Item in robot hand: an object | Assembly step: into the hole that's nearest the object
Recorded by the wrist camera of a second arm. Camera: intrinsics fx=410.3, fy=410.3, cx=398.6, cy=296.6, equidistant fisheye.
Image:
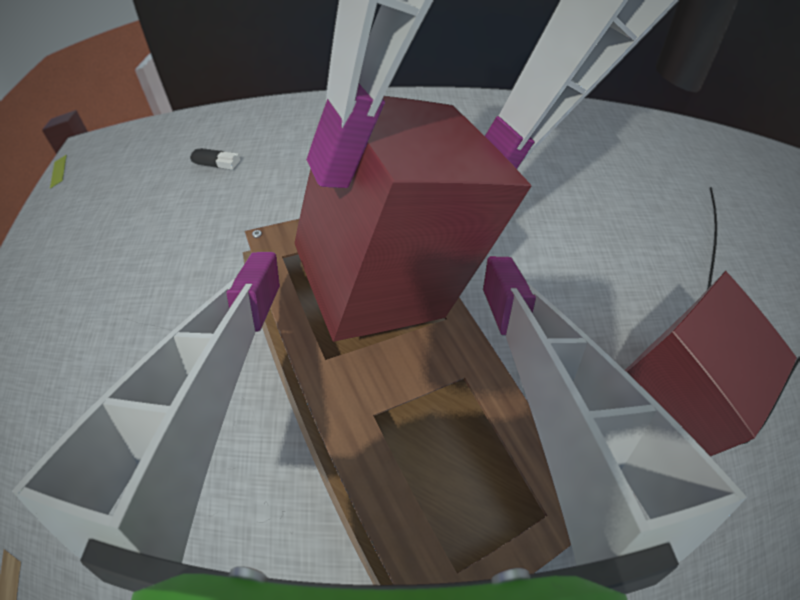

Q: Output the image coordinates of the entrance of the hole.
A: (362, 286)
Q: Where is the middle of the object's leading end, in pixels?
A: (368, 280)
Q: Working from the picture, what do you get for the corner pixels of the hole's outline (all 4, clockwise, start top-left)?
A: (281, 256), (390, 230), (447, 319), (325, 360)
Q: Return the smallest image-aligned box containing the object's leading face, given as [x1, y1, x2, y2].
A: [294, 234, 444, 342]
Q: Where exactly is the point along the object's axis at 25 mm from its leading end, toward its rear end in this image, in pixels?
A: (384, 241)
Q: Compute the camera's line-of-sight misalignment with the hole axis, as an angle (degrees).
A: 38.9
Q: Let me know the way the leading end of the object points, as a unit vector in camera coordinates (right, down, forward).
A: [-0.32, 0.62, 0.72]
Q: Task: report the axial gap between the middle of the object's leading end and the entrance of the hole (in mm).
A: 6.0
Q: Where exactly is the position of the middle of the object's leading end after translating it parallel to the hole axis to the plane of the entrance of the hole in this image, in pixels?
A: (366, 288)
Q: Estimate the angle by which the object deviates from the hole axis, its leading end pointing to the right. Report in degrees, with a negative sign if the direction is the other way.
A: -7.3
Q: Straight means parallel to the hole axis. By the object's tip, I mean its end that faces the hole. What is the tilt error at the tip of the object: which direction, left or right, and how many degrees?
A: Left, 7.3°
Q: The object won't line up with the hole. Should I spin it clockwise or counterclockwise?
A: Spin it 1.9° counterclockwise.
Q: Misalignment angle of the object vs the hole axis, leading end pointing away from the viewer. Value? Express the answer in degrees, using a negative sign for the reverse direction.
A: -4.0
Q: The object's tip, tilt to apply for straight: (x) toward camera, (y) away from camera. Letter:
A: y
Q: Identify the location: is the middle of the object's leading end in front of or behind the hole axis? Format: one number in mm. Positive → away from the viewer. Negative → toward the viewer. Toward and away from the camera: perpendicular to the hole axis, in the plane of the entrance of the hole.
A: -0.7
